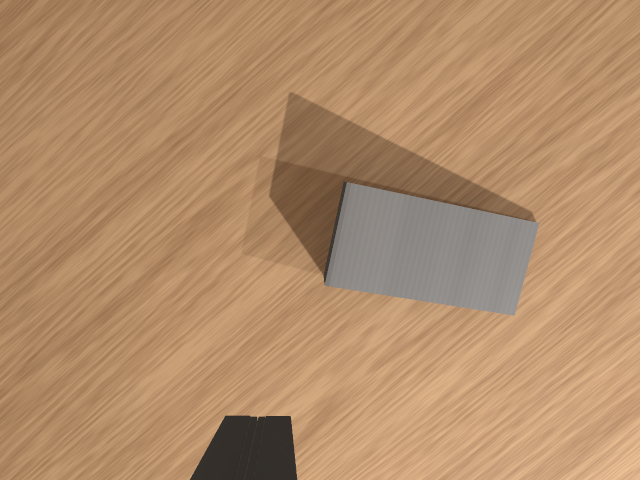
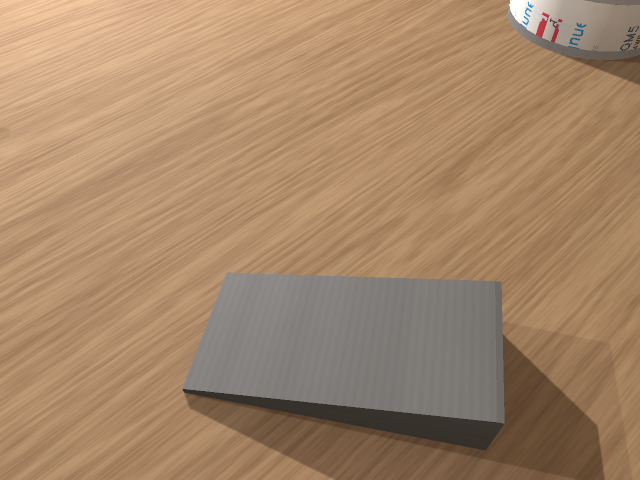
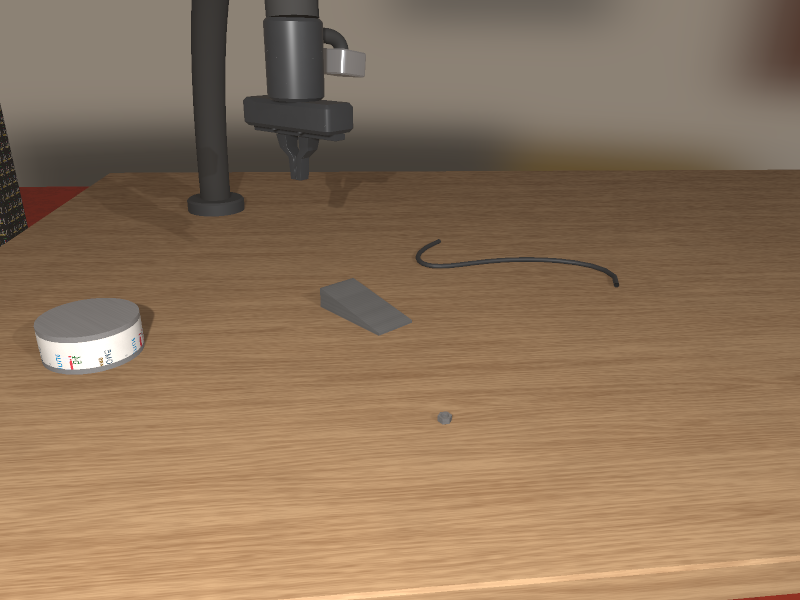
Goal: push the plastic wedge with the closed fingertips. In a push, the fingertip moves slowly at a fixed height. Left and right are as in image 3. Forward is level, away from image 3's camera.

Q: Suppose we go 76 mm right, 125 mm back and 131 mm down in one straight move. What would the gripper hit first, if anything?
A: Nothing
